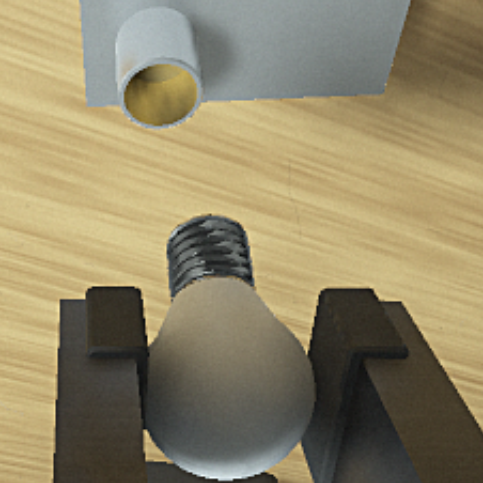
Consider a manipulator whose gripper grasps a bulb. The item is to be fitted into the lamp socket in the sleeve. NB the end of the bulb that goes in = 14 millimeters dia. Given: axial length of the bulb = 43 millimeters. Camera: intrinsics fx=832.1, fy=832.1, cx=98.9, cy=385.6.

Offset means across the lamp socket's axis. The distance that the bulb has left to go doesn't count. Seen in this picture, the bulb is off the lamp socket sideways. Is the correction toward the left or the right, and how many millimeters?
Toward the left, 5.7 mm
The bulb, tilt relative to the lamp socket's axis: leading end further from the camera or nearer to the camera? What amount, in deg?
0°
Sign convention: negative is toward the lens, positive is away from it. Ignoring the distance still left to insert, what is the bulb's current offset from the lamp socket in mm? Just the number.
-2.2
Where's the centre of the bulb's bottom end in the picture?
(206, 241)
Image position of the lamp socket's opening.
(160, 96)
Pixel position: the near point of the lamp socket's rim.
(157, 64)
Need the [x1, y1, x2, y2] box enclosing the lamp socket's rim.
[123, 63, 197, 125]
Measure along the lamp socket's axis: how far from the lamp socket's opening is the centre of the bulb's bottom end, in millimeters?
41.8 mm
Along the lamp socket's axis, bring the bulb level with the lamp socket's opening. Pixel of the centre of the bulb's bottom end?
(188, 82)
